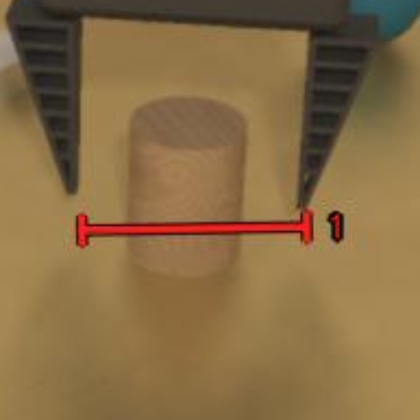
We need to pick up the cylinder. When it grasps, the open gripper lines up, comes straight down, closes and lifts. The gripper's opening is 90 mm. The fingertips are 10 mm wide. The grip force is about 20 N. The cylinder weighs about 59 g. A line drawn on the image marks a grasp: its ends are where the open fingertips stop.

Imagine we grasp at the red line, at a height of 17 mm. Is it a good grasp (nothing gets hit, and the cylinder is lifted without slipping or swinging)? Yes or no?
Yes
